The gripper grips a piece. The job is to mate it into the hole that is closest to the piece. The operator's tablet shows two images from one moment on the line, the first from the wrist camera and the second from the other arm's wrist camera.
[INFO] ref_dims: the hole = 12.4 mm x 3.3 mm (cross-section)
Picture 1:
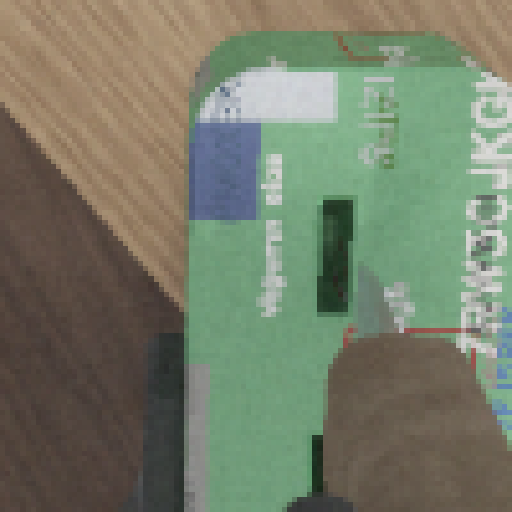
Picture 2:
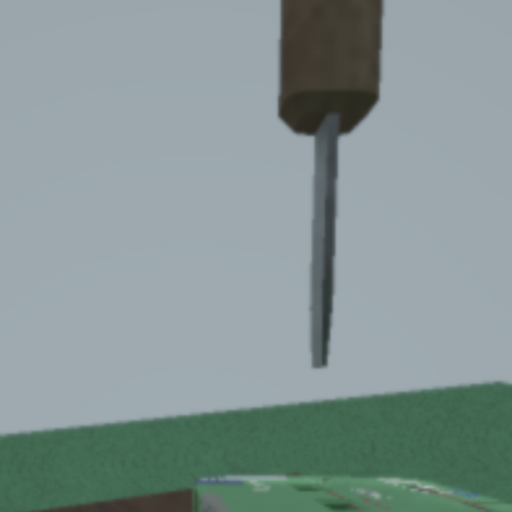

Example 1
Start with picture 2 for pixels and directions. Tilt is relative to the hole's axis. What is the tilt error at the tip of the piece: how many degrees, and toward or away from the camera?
2° away from the camera

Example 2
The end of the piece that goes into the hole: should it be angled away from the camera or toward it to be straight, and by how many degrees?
Toward the camera, 2°

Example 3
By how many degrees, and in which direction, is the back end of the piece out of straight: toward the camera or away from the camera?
2°, toward the camera

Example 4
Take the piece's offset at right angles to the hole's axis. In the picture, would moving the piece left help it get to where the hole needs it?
Yes

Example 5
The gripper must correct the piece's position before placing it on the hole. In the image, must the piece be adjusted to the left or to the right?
To the left
